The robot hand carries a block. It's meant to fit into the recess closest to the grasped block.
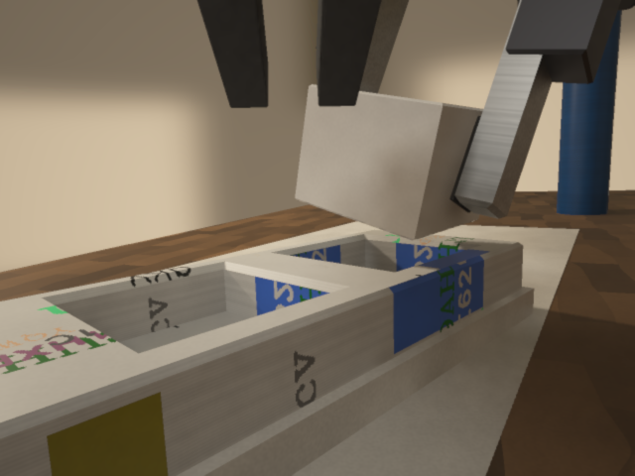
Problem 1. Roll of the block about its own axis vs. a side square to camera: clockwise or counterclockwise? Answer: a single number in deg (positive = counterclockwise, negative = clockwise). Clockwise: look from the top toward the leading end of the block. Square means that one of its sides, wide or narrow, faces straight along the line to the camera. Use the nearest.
-30
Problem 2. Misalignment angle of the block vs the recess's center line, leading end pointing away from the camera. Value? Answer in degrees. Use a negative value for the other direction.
8
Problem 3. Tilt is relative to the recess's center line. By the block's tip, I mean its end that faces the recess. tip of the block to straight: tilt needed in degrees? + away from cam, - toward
-8°
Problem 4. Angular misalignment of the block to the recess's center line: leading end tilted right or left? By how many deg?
left, 11°
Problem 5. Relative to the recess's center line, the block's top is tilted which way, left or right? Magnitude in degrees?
right, 11°
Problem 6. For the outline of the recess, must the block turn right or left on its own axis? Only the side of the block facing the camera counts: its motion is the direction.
left
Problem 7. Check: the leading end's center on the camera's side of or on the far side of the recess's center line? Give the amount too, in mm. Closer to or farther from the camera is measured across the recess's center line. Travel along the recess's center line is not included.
camera's side, 1 mm
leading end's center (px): (388, 210)
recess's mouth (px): (376, 248)
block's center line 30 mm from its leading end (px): (405, 123)
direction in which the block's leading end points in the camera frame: [-0.13, 0.94, 0.31]
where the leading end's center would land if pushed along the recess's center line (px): (388, 249)
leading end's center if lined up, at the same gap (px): (375, 210)
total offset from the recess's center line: 5 mm
